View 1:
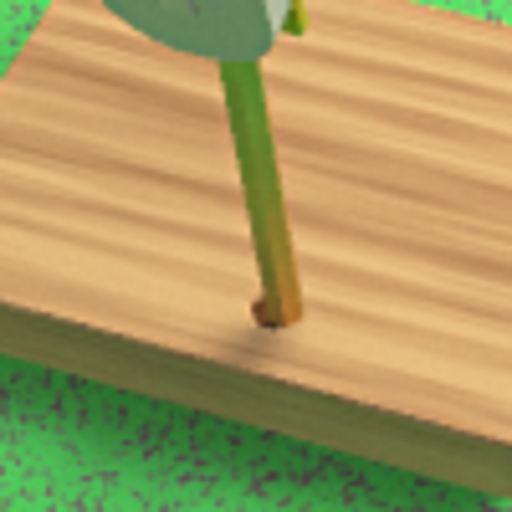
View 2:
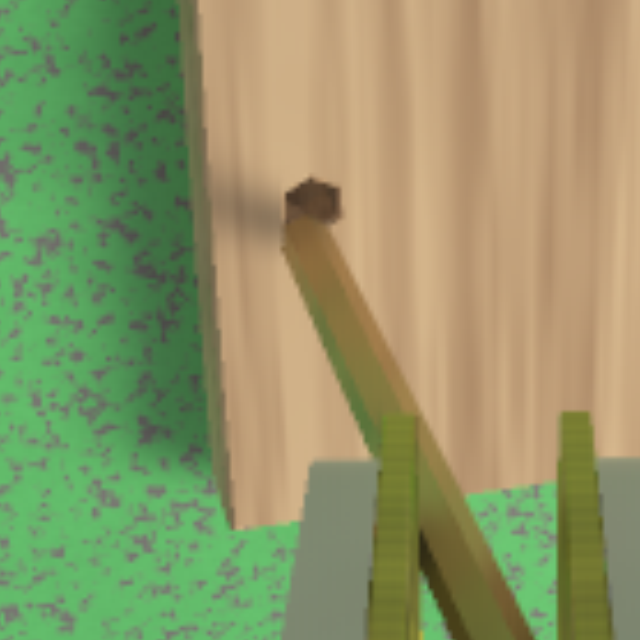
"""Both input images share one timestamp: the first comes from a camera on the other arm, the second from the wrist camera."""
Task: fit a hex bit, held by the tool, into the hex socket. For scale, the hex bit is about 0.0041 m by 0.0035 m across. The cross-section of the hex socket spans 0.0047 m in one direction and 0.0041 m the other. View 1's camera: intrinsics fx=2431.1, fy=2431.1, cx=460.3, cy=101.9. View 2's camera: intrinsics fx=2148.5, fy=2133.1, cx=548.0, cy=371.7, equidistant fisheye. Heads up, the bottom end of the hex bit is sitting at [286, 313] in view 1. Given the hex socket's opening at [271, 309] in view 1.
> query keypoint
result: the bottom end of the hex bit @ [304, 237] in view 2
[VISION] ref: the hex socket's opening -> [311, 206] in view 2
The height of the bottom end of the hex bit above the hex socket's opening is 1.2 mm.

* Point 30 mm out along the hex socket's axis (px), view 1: [252, 107]
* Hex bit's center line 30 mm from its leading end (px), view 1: [248, 111]
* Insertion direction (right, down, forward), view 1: [0.00, 0.69, 0.73]
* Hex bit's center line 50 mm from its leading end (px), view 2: [457, 563]
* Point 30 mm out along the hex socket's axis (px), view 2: [402, 393]
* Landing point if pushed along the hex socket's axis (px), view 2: [301, 231]
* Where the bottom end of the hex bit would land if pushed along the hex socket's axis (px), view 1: [287, 320]

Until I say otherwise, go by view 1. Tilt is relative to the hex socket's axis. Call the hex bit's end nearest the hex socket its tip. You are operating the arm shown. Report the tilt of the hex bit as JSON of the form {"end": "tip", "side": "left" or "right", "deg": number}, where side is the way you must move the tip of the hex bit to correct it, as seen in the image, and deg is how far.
{"end": "tip", "side": "left", "deg": 3.6}

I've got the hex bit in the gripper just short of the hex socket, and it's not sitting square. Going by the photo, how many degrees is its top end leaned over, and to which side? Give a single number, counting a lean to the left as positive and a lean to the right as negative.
3.6°

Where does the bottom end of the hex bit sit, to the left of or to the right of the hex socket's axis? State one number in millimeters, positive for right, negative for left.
+1

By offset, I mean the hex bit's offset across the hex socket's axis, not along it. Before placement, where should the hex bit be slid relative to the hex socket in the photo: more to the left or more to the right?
It should be slid more to the left.

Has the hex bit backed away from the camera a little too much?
No

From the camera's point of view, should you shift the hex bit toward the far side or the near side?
The far side

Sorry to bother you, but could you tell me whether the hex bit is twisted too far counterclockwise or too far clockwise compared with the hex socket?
Clockwise

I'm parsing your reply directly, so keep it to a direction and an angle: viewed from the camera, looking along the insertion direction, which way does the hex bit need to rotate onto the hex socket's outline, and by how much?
counterclockwise 9.7°

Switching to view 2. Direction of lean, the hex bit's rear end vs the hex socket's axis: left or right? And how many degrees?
0.0 deg
